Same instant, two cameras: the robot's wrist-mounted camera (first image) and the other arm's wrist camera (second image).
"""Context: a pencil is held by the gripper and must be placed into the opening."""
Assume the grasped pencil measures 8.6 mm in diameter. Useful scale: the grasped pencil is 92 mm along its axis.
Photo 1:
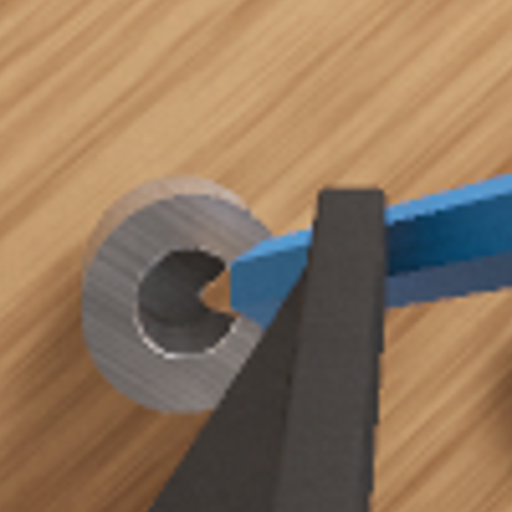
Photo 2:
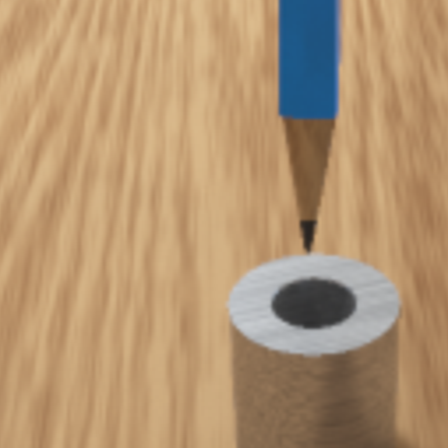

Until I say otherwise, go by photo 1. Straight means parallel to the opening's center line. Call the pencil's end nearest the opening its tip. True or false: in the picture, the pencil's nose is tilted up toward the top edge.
False

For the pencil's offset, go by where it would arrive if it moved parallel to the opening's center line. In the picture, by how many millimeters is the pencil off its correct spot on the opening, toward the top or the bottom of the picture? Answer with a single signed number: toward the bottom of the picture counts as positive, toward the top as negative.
-1.4 mm

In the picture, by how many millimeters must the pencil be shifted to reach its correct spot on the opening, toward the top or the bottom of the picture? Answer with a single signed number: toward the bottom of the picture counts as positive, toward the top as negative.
+1.4 mm

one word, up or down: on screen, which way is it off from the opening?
up

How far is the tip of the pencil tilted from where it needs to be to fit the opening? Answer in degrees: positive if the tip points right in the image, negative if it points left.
-17°

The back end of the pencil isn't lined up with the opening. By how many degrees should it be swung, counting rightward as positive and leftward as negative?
-17°
